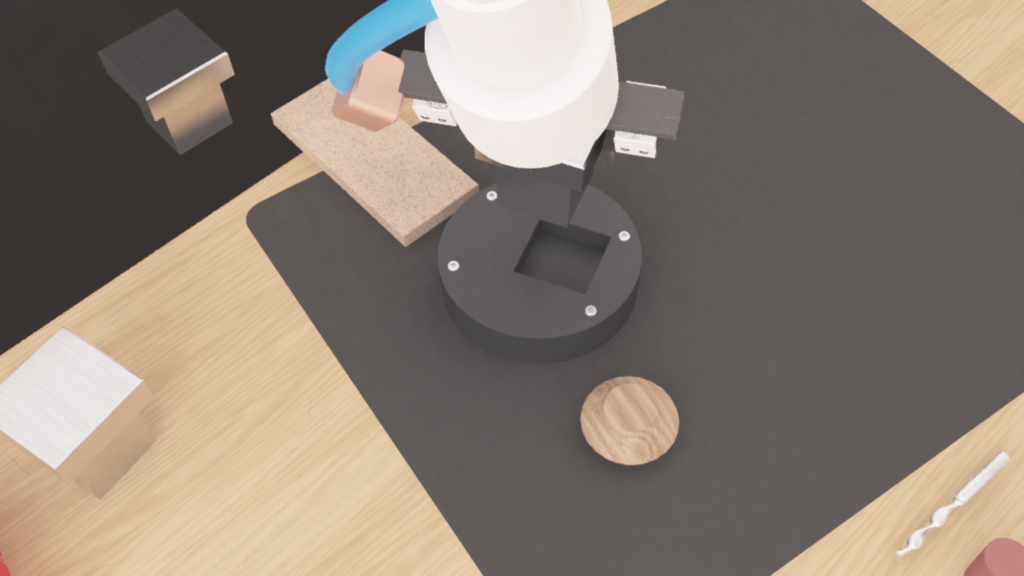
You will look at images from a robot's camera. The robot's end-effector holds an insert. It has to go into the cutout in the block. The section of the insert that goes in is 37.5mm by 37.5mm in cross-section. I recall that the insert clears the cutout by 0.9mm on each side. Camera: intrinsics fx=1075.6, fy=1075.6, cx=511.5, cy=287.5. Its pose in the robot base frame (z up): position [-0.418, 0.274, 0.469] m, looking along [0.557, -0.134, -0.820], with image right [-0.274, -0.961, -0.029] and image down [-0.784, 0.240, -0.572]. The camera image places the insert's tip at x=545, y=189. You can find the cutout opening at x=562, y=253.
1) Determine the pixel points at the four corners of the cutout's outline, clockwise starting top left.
x=541, y=215, x=611, y=236, x=585, y=294, x=513, y=271

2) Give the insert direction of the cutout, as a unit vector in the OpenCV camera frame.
[0.03, 0.57, 0.82]

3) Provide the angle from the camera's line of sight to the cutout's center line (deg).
37 degrees

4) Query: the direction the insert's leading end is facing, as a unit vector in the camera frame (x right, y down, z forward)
[-0.01, 0.56, 0.83]

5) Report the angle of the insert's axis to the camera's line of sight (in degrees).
39 degrees

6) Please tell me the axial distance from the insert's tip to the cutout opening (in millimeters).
30.7 mm

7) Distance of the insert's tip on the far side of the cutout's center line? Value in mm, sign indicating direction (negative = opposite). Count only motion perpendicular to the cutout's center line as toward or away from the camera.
+17.0

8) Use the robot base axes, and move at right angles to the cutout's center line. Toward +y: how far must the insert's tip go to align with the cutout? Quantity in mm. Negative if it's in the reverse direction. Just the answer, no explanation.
-3.7

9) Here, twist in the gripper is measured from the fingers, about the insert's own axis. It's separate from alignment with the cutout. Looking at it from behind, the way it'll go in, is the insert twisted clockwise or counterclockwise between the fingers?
clockwise

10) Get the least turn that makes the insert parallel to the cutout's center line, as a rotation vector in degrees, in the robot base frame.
[-2, 2, 0]

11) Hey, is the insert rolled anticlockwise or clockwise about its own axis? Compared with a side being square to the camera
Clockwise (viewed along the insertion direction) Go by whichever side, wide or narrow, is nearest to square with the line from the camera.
clockwise

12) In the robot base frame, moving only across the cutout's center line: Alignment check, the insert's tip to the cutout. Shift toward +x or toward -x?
-x

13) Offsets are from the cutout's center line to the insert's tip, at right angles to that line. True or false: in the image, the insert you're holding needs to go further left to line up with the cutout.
False

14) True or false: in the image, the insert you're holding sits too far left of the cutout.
True

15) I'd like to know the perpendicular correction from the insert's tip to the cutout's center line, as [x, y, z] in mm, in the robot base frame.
[-19.0, -3.7, 0.0]
